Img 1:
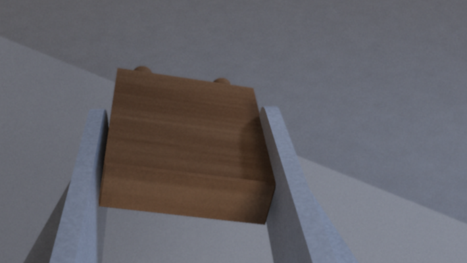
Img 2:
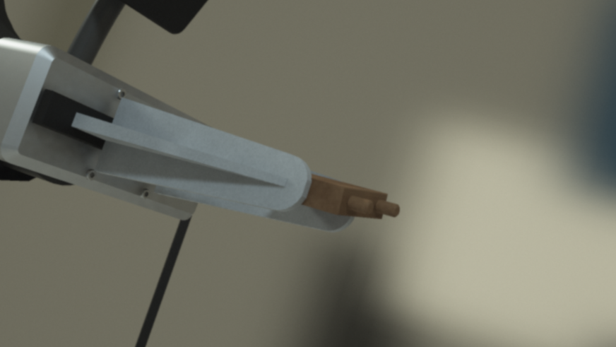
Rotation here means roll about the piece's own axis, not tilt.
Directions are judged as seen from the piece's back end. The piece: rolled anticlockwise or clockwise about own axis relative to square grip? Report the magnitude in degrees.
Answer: Clockwise, 10 degrees
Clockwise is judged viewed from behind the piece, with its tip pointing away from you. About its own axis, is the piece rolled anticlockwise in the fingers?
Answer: No
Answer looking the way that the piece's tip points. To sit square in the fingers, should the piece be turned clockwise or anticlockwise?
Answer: Anticlockwise
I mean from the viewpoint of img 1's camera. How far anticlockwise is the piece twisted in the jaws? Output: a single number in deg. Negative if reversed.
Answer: -10
